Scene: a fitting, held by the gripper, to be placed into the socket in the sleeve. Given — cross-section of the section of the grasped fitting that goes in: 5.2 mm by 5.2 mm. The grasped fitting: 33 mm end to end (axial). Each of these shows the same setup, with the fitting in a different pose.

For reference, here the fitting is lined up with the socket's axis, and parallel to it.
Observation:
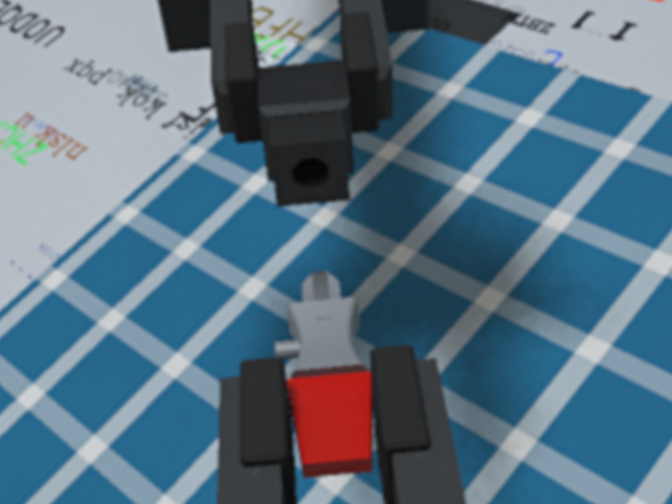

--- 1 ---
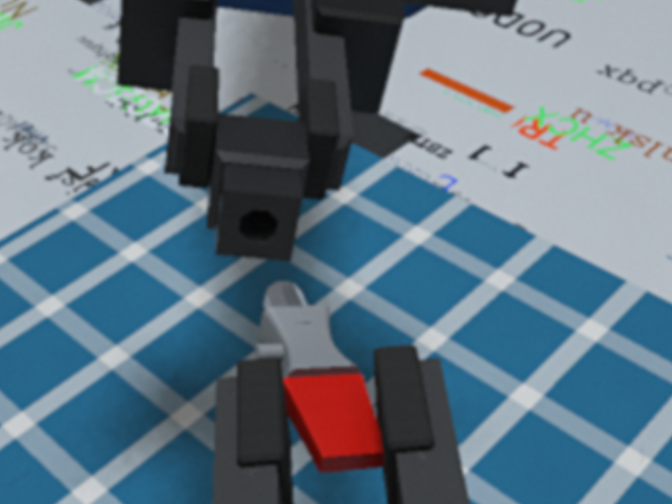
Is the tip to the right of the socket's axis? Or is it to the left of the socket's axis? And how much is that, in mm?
right, 2.7 mm

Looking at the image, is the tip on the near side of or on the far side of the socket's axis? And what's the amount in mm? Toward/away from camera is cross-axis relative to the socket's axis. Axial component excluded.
near side, 1.6 mm
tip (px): (279, 292)
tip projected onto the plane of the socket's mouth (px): (274, 217)
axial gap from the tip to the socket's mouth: 19.5 mm
